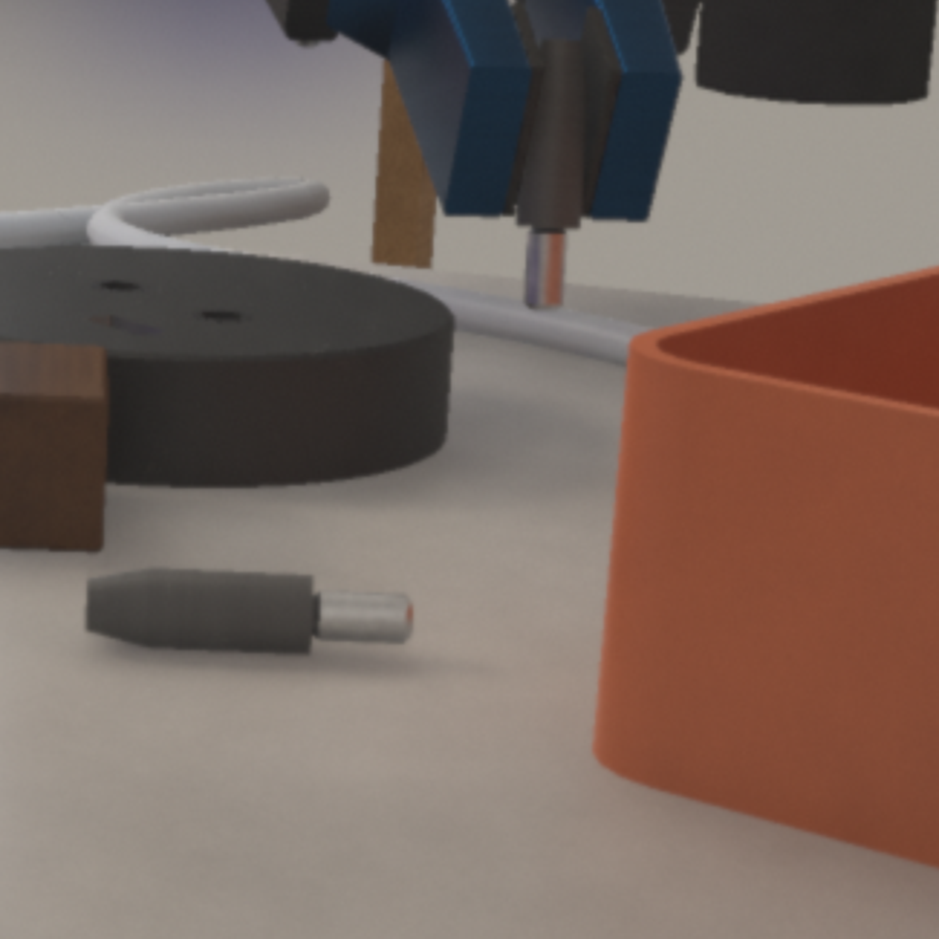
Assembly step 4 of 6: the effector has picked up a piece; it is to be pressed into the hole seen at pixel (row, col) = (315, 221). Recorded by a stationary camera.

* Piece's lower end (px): (543, 309)
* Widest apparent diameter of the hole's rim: 42 px
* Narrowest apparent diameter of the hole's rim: 8 px
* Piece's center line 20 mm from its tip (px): (552, 158)
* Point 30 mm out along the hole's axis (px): (232, 93)
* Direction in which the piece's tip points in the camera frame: [-0.04, 0.97, 0.23]
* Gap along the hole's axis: 5 mm
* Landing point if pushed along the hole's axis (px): (540, 343)
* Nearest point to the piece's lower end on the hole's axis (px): (223, 282)
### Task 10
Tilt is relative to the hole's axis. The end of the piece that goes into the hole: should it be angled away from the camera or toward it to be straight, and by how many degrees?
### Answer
Away from the camera, 6°
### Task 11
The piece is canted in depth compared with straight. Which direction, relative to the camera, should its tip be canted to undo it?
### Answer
Away from the camera
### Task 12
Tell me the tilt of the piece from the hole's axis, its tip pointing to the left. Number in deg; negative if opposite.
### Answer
-1
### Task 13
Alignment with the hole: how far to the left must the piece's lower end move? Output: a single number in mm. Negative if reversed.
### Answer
44
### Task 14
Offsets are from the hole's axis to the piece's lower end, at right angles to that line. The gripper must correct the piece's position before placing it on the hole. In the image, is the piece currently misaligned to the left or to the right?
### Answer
To the right
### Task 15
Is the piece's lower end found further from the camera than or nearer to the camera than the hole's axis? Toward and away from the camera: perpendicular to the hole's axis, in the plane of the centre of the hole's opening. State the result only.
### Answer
Nearer
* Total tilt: 6°
